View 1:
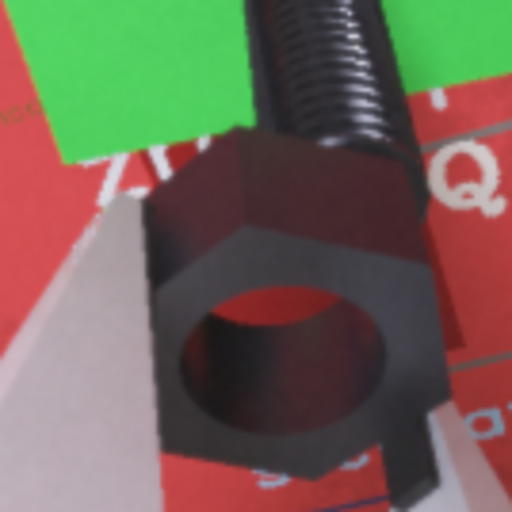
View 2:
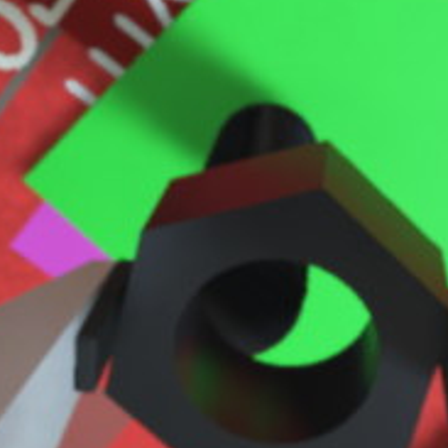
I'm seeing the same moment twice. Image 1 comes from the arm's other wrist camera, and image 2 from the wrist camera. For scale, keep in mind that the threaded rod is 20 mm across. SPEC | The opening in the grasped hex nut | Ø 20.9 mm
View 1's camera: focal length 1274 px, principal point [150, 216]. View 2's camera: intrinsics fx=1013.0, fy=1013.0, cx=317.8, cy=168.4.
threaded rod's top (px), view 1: [347, 206]
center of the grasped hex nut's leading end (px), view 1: [270, 256]
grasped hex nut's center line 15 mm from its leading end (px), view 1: [281, 350]
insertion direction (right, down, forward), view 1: [0.01, -0.61, 0.79]
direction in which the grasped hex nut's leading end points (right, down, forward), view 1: [0.00, -0.61, 0.79]
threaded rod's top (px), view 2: [229, 293]
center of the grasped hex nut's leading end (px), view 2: [287, 285]
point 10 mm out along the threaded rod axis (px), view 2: [219, 329]
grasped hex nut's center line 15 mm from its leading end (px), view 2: [277, 345]
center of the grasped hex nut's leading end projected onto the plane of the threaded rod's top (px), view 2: [291, 256]
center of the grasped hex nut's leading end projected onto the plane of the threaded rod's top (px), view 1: [265, 208]
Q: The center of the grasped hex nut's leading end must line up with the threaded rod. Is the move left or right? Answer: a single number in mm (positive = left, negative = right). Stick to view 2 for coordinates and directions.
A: 6.7
